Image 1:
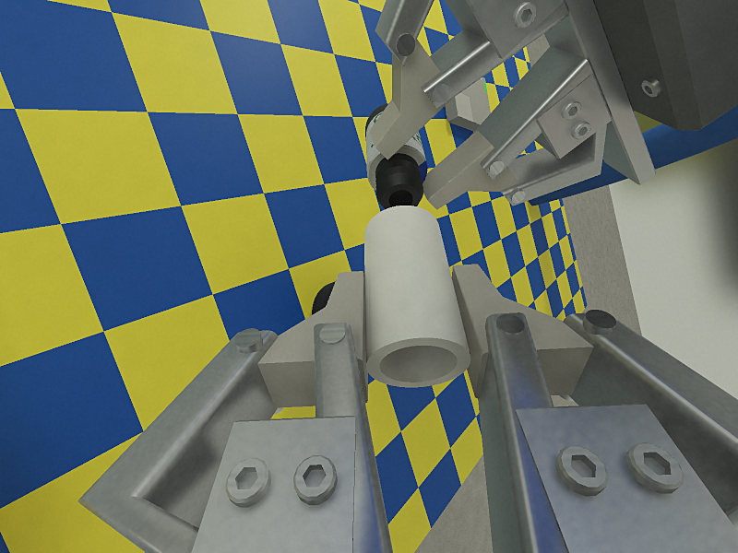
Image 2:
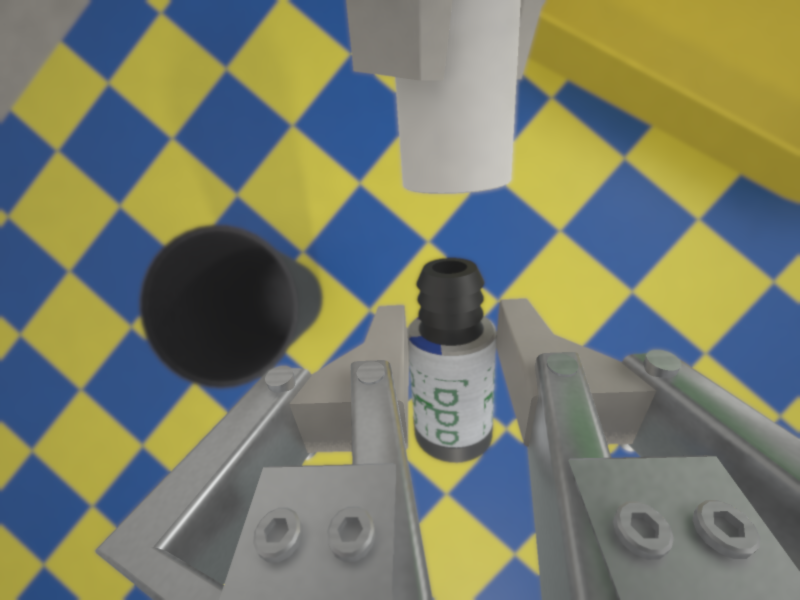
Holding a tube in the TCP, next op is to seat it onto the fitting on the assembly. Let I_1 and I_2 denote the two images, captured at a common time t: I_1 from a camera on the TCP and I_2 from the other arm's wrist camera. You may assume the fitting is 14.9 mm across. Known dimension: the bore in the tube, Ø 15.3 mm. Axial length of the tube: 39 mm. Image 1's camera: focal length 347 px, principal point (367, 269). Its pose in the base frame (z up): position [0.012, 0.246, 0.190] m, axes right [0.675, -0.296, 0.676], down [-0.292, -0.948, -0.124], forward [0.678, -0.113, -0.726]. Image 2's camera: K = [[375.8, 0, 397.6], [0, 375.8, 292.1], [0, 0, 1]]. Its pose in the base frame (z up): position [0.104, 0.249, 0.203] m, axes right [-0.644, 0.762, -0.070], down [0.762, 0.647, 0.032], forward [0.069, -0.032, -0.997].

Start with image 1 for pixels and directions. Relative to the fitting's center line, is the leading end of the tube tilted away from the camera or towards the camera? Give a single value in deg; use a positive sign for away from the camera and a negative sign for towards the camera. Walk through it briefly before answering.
Leading end at (401, 235)
30 mm back along its center line: (413, 328)
If it were straight, that would be at (413, 328)
The difference has a component of 0.0 px away from the camera
At about 2.55 px/mm, that's 0.0 / 2.55 = 0.0 mm
Its back end leans asin(0.0 / 30) = 0° that way
Final answer: 0

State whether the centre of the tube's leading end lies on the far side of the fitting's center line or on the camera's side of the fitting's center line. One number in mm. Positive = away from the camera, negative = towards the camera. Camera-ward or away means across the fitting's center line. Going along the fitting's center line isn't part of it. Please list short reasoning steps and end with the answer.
Image 1: leading end at (401, 235), fitting at (400, 200)
Image 2: leading end at (455, 182), fitting at (449, 266)
Let g be the gap along the axis, d the offset away from image 1's camera, and s the offset to the right in image 1
s ≈ -1.1 mm
In image 1 it looks 9.4 mm out along the axis: 0.59 g + 0.8 d + 0.01 s = 9.4
In image 2 it looks 16.2 mm out along the axis: 0.92 g + 0.18 d - 0.33 s = 16.2
Solving: g = 17.4 mm, d = -1.1 mm
Final answer: -1.1
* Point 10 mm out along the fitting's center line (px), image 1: (403, 220)
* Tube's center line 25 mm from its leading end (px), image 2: (454, 27)
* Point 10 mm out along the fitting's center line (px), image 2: (448, 220)
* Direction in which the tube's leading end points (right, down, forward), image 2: [0.08, 0.90, 0.44]
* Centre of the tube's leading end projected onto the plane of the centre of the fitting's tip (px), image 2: (456, 266)
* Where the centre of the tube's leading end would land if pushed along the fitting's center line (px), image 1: (397, 197)

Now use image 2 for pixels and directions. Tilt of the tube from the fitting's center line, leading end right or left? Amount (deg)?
0 degrees
